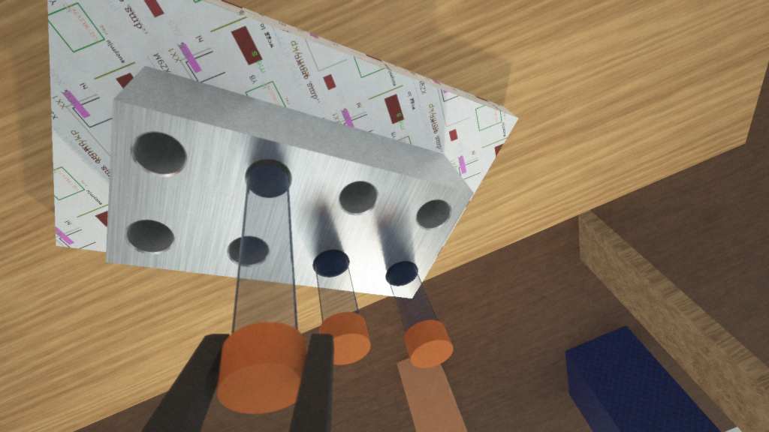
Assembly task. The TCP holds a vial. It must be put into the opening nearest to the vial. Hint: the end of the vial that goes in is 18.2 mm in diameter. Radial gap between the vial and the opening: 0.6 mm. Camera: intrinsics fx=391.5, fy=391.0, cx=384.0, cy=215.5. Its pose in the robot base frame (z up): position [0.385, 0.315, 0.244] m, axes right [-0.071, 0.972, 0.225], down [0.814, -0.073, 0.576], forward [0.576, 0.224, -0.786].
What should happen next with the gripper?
It's lined up and straight, so guide it straight in.
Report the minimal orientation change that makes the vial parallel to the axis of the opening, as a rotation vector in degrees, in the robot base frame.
[0, 0, 0]
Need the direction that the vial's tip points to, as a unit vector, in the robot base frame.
[0.00, 0.00, -1.00]
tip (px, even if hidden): [268, 181]
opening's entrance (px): [268, 178]
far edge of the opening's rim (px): [268, 196]
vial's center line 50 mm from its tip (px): [266, 252]
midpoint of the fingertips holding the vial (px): [271, 337]
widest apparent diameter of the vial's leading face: 37 px
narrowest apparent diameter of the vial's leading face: 31 px
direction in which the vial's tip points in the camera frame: [-0.22, -0.58, 0.78]
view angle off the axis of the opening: 30.0 deg
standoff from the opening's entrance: 2.0 mm
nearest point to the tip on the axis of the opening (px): [268, 181]
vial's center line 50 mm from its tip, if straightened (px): [267, 252]
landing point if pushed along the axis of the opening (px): [268, 179]
